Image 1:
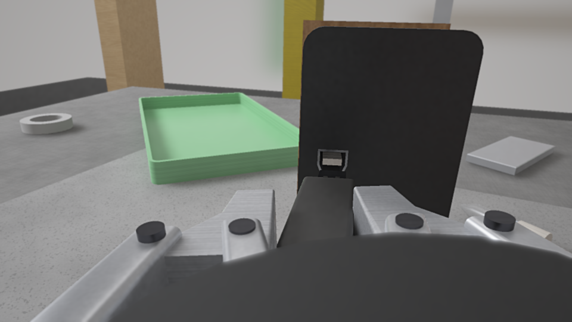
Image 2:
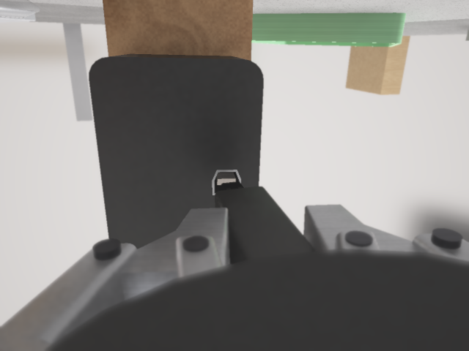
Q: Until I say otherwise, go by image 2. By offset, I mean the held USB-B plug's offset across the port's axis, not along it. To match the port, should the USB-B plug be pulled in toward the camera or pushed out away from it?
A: Pushed out
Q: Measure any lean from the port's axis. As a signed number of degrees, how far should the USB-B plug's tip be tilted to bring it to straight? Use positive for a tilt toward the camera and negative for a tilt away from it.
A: -2°
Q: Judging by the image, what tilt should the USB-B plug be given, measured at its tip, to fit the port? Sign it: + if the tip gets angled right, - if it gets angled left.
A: 6°
